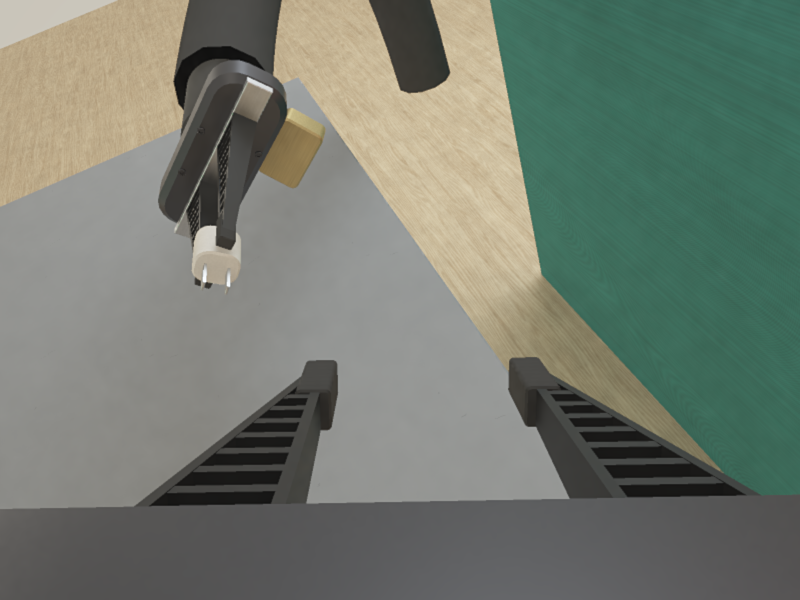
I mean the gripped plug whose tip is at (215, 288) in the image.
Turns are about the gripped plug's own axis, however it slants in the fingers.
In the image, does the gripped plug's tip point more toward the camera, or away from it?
Toward
